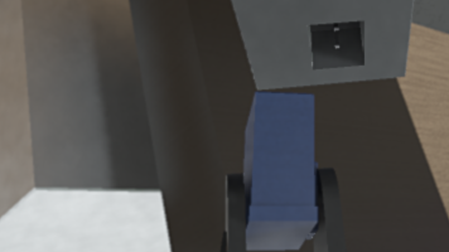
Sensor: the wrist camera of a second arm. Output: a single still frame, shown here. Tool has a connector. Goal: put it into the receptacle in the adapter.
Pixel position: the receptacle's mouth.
(337, 46)
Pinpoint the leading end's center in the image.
(278, 111)
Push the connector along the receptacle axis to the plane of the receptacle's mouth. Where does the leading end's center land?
(276, 52)
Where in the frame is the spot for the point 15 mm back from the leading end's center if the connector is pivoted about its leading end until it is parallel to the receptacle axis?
(281, 207)
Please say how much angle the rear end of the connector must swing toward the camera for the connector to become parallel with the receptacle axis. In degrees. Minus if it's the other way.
1
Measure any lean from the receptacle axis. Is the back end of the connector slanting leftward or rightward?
It slants leftward.
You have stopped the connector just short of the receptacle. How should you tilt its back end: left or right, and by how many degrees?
Right, 3°
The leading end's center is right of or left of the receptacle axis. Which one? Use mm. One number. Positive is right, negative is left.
-9.9
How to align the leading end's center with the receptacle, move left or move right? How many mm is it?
Right, 9.9 mm
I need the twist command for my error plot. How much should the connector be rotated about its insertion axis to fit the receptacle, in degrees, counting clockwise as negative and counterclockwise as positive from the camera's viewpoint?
13°
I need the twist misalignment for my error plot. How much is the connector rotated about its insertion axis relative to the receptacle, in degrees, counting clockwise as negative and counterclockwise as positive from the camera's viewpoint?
-13°
